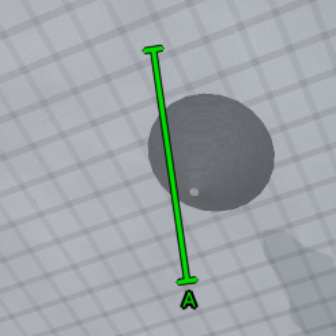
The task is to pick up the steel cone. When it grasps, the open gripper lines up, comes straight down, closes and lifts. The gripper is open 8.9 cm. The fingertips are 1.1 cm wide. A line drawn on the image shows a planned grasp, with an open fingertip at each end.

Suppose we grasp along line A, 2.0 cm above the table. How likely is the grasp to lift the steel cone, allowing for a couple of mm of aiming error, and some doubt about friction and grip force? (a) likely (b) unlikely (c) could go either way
b
